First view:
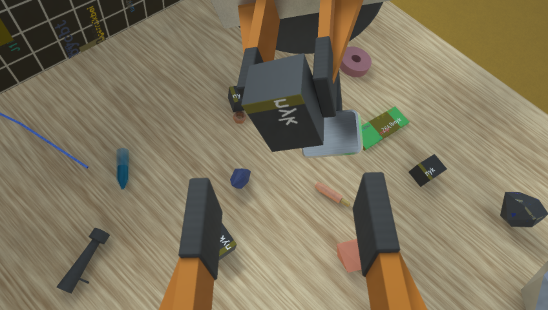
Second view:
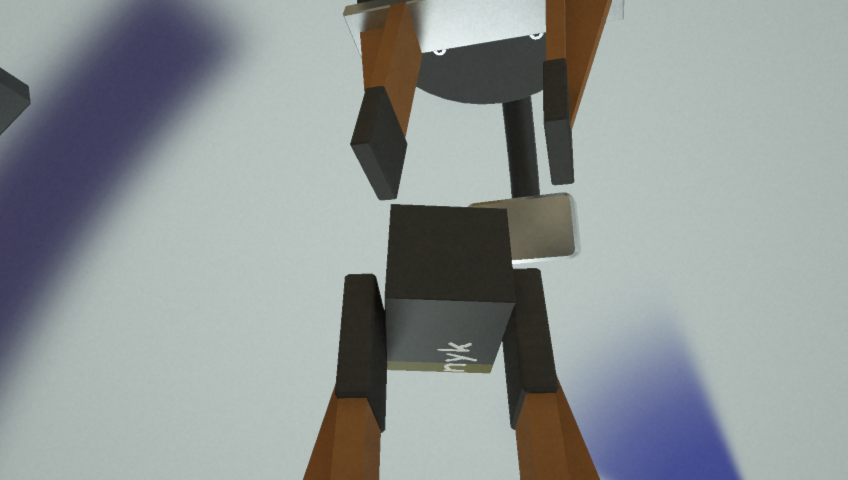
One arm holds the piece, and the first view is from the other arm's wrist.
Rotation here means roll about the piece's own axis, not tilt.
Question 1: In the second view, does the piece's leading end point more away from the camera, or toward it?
away

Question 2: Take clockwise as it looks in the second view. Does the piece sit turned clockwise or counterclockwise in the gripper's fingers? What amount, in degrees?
5° clockwise
